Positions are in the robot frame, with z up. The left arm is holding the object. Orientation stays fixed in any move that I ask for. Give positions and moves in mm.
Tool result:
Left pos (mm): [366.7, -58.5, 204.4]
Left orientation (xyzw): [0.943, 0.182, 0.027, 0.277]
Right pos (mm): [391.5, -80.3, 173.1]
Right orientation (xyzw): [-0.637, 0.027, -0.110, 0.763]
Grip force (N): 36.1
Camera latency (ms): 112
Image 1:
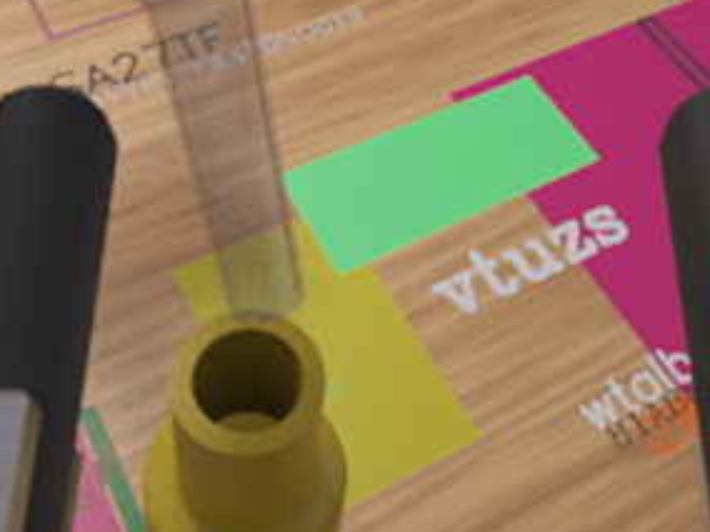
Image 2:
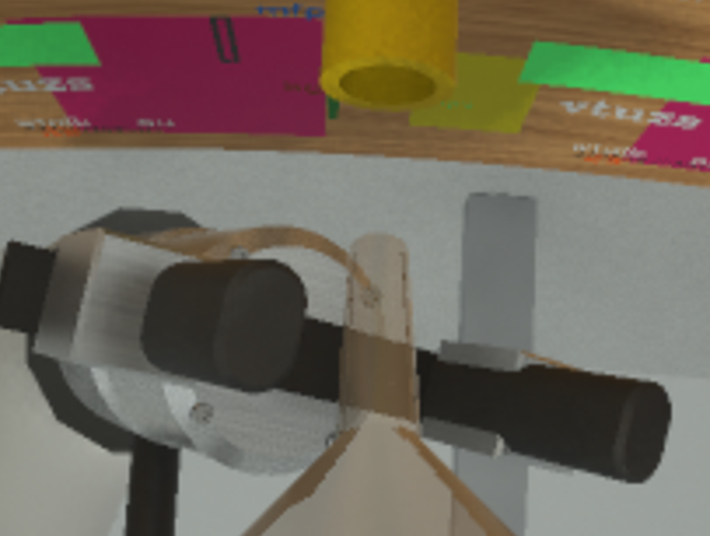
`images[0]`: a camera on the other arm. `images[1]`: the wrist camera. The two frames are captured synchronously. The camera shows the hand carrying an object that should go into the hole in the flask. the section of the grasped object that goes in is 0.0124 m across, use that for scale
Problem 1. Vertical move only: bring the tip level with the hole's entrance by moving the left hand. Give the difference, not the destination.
[0.0, 0.0, -28.9]
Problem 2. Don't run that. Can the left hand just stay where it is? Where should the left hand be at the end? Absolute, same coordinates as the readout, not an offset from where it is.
[366.7, -58.5, 204.4]
